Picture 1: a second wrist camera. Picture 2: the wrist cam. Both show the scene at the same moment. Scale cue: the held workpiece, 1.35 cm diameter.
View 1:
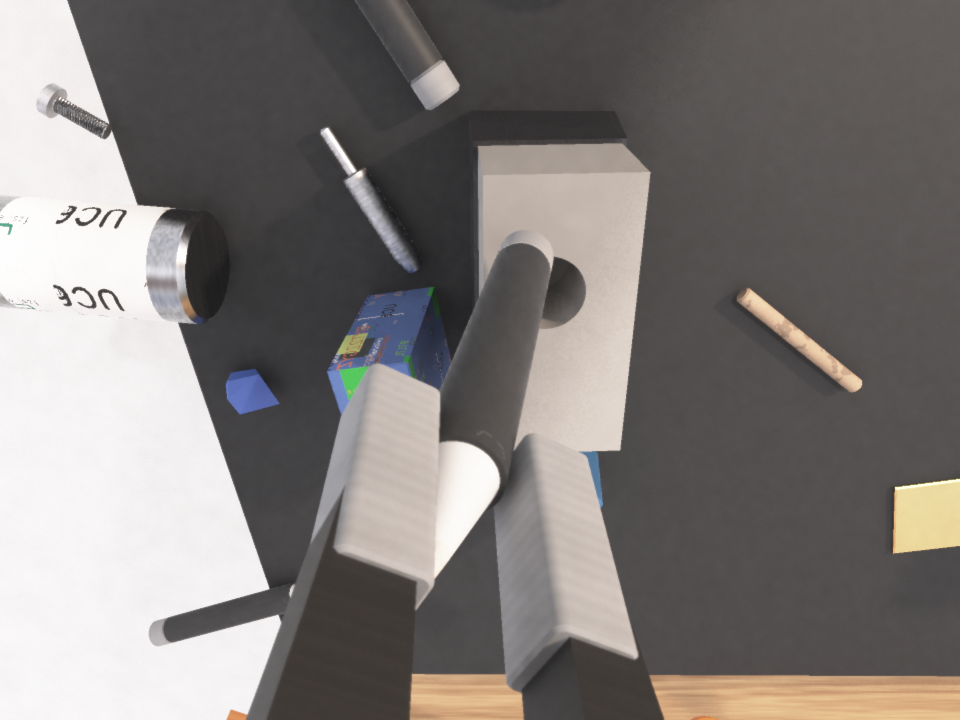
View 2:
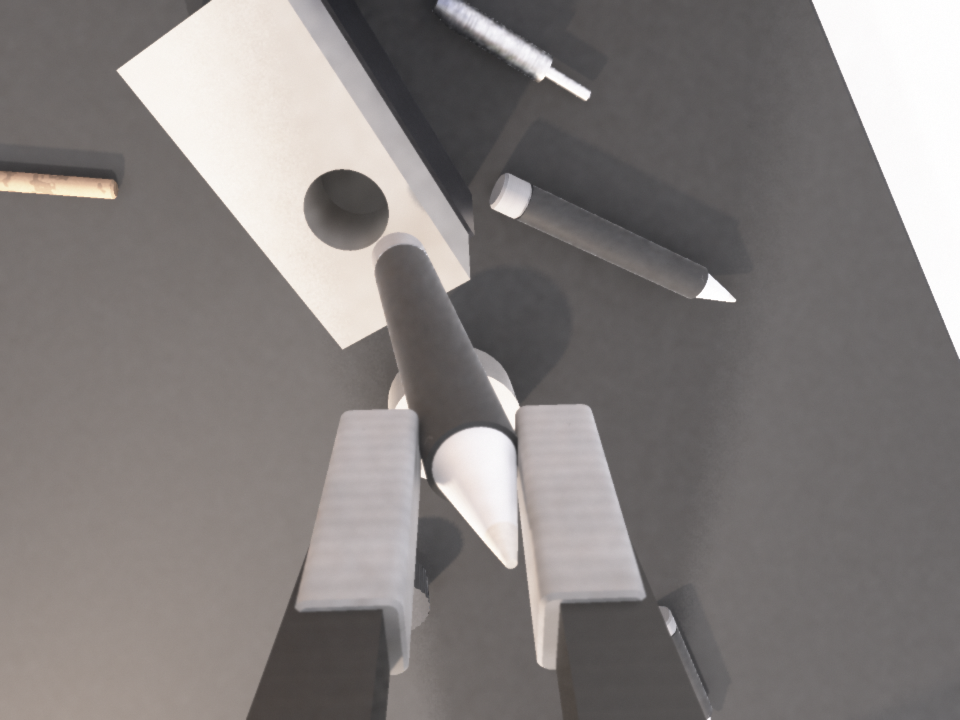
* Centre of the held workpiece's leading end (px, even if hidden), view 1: (526, 255)
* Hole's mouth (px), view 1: (546, 293)
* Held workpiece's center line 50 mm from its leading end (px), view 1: (497, 347)
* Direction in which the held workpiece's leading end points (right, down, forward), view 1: [0.16, -0.47, 0.87]
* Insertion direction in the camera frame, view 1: [-0.04, -0.49, 0.87]
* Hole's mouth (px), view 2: (346, 211)
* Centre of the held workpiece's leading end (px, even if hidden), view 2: (398, 257)
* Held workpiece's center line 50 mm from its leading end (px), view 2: (430, 343)
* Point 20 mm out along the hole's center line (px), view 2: (334, 242)
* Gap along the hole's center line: 9 mm
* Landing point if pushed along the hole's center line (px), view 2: (400, 244)
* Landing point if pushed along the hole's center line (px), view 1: (523, 243)

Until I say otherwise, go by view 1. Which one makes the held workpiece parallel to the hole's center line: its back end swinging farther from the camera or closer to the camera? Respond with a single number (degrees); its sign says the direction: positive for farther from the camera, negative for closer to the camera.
4.5

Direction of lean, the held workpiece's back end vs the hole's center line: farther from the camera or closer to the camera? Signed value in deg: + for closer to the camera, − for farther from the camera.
4.5

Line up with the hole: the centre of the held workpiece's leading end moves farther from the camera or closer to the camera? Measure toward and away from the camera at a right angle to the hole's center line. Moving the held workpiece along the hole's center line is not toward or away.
Farther

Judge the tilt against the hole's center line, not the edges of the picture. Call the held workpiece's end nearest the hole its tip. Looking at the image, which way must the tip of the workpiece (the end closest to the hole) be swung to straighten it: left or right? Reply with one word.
left

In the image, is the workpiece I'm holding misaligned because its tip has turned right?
Yes
